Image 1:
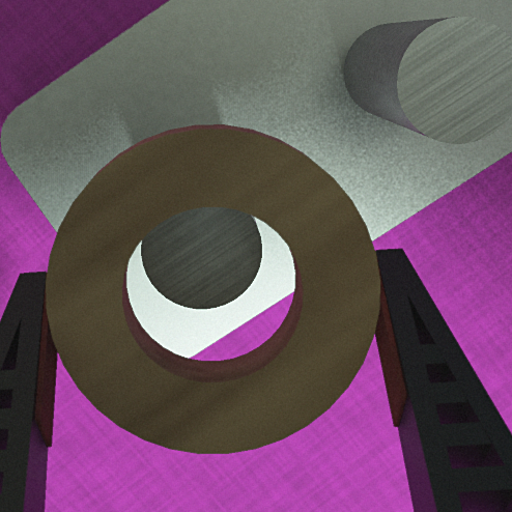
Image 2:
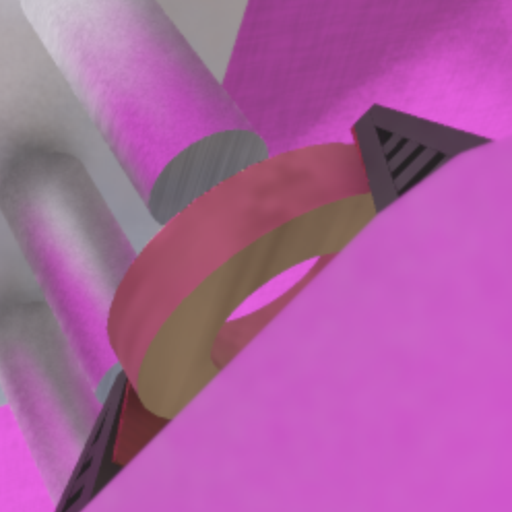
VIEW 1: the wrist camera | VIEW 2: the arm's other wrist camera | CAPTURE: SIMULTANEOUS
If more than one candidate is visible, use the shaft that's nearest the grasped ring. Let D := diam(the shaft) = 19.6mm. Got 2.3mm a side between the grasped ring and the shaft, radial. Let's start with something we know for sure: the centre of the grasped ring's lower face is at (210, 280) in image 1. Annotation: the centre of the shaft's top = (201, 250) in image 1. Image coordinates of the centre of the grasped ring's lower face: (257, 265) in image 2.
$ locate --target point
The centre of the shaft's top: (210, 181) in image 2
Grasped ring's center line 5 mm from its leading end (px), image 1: (211, 288)
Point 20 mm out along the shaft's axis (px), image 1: (202, 283)
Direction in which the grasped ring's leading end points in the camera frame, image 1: [0.02, -0.15, 0.99]
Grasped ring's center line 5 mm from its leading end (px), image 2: (275, 292)
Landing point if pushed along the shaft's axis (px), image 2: (202, 186)
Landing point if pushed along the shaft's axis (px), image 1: (208, 254)
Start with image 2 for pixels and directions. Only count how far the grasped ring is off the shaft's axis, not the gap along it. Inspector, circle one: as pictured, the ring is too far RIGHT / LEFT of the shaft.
Left
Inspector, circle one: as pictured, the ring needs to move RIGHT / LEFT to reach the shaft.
Right
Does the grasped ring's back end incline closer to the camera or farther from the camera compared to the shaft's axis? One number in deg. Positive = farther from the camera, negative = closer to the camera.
1
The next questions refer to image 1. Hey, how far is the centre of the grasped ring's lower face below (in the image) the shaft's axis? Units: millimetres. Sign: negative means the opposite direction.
0.5
